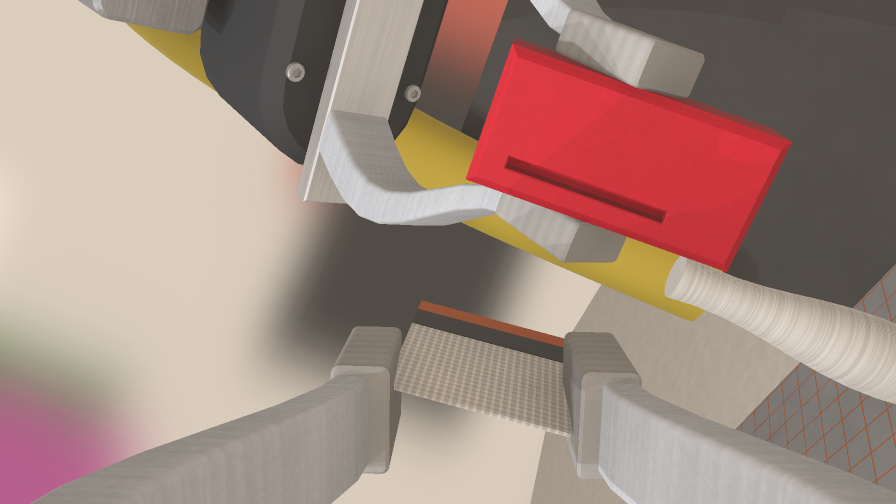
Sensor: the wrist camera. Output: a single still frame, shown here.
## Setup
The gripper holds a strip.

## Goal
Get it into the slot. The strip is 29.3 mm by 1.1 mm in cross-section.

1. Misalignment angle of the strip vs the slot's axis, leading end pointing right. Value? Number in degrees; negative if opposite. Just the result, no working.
0
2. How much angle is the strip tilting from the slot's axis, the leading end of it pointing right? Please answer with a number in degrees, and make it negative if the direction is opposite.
0
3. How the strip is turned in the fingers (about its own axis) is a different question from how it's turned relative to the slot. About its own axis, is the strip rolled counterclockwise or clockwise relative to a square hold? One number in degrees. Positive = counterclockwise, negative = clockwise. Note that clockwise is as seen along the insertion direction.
-12
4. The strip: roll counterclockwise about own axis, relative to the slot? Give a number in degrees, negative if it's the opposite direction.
5
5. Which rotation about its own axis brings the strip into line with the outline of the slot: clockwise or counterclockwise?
Clockwise
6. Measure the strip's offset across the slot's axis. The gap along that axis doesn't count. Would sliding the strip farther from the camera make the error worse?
Yes
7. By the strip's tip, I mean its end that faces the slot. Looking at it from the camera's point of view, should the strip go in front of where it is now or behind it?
front
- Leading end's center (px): [494, 322]
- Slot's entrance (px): [586, 190]
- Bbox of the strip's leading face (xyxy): [421, 300, 568, 344]
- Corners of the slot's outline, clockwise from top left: [509, 156], [667, 212], [662, 223], [505, 168]
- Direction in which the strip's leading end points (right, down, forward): [0.13, -0.33, 0.93]
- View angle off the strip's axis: 25 degrees
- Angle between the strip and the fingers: 11 degrees
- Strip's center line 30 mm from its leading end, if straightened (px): [479, 402]
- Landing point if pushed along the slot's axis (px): [495, 316]
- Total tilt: 0 degrees
